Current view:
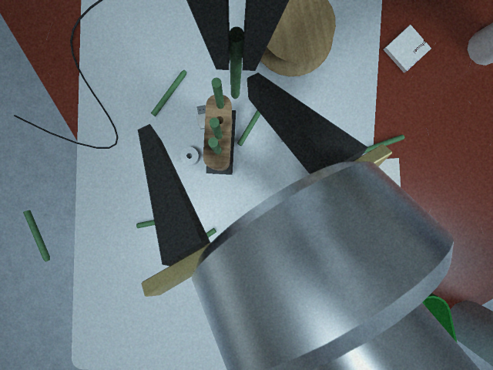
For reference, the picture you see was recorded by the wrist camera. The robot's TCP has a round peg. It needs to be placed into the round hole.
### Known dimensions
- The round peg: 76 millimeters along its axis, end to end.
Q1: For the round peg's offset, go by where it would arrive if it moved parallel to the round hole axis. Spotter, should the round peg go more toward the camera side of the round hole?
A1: Yes

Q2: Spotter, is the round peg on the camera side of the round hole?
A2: No
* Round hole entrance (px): (219, 120)
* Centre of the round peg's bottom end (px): (235, 96)
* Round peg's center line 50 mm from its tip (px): (235, 63)
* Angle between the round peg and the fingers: 0°
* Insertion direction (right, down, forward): [-0.01, -0.02, 1.00]
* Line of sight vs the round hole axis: 16°

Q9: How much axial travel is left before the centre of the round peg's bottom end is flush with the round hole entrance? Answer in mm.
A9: Unclear at this size: roughly 7 to 29 mm. A closer look would settle it.
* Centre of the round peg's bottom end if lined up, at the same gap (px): (217, 112)
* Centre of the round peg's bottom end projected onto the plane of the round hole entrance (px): (235, 105)
